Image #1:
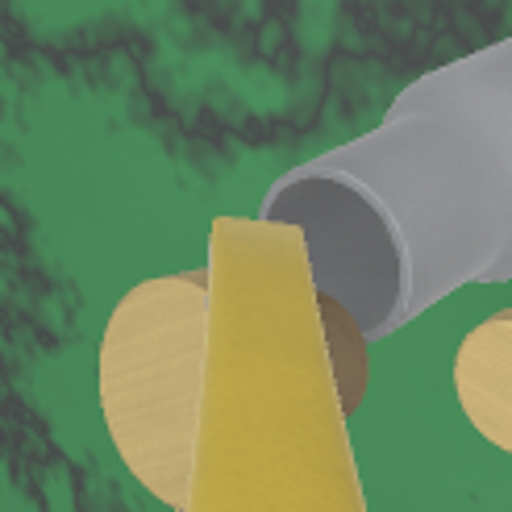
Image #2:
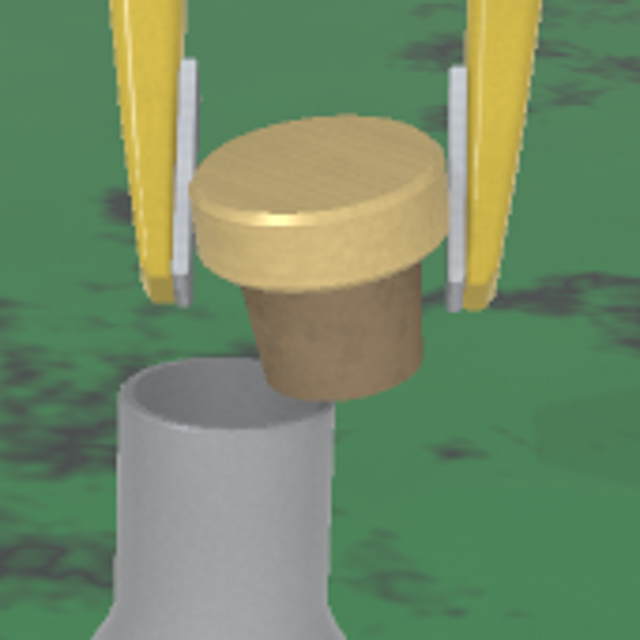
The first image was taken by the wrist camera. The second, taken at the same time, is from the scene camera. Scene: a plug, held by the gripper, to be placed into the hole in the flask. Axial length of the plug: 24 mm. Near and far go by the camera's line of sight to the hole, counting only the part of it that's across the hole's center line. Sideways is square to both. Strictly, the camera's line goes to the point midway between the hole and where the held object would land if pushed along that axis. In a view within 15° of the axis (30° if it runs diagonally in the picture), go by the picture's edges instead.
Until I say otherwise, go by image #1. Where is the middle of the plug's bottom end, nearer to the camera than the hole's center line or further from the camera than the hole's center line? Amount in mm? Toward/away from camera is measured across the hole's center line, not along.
8.4 mm further

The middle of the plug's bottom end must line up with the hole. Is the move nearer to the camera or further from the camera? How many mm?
8.4 mm nearer

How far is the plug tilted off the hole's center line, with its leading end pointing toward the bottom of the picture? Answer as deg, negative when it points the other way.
10.7

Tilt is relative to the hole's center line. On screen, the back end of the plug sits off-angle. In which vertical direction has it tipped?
Up
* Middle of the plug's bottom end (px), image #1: [314, 357]
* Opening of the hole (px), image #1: [330, 257]
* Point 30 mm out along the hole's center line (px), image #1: [166, 350]
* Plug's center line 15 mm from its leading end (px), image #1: [231, 382]
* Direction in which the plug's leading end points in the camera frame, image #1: [0.68, -0.14, 0.72]
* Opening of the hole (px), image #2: [227, 392]
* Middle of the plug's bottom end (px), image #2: [344, 364]
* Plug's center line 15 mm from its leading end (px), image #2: [326, 242]
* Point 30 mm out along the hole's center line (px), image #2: [235, 130]
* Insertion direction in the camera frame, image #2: [-0.08, 0.94, 0.33]
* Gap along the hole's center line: 3.0 mm
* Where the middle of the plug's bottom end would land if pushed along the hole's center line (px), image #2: [343, 390]
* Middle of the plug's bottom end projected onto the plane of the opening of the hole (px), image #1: [328, 348]

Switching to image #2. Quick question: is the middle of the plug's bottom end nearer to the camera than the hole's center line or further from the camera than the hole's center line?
Further

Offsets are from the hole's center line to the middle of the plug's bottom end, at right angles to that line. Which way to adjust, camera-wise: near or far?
Near.
